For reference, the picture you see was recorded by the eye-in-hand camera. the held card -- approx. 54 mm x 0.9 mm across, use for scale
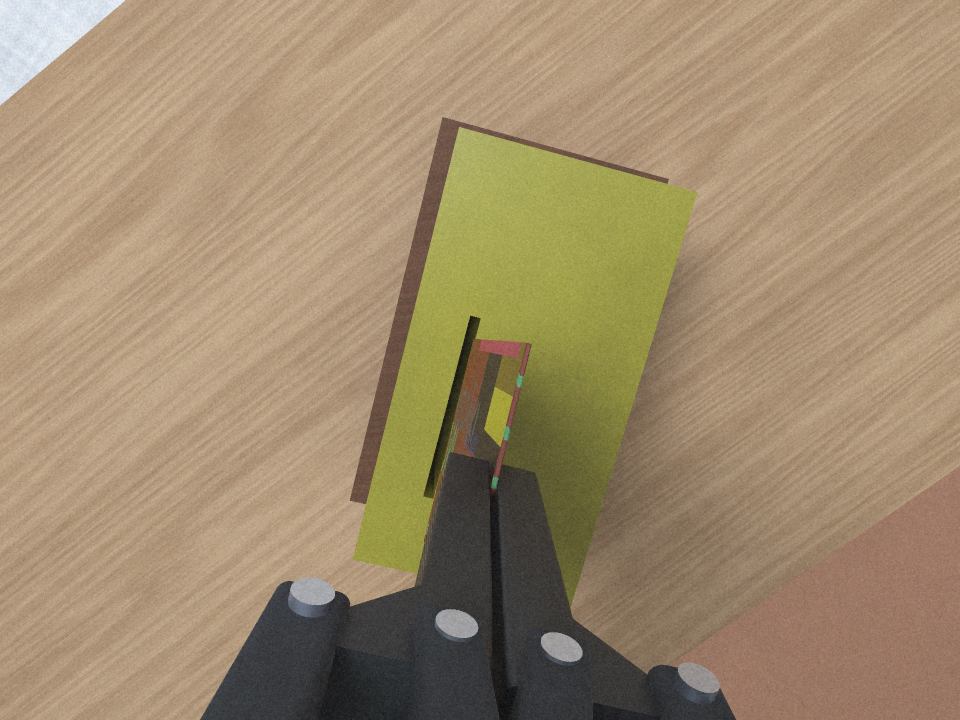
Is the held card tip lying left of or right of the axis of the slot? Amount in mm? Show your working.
Leading end at [450, 439], slot at [451, 409]
Gap along the axis ≈ 25.9 mm
Pushed straight in, it lands at [449, 413]
Its miss has a component of 1.5 px left
Scale that way ≈ 3.42 px/mm
Offset = 1.5 / 3.42 = 0.4 mm
=> left, 0.4 mm
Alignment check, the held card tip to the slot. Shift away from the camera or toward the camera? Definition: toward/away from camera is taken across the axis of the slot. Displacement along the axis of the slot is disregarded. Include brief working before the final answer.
Leading end at [450, 439], slot at [451, 409]
Gap along the axis ≈ 25.9 mm
Pushed straight in, it lands at [449, 413]
Its miss has a component of 3.9 px away from the camera
Scale that way ≈ 3.31 px/mm
Offset = 3.9 / 3.31 = 1.2 mm
=> toward
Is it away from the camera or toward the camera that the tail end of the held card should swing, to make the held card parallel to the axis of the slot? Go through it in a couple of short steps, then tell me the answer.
Leading end at [450, 439]
20 mm back along its center line: [455, 450]
If it were straight, that would be at [450, 464]
The difference has a component of 13.5 px toward the camera
At about 4.04 px/mm, that's 13.5 / 4.04 = 3.3 mm
Its tail end leans asin(3.3 / 20) = 9° that way, so its leading end points away from the camera
=> away
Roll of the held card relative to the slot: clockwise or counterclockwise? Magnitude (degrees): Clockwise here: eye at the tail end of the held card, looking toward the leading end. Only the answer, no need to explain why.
0°
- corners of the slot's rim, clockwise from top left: [470, 315], [480, 318], [433, 498], [423, 496]
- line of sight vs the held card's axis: 8°
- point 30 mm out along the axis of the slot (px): [451, 439]
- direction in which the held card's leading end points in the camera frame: [-0.10, -0.03, 0.99]
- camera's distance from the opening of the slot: 23.4 cm
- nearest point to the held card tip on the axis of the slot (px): [451, 435]
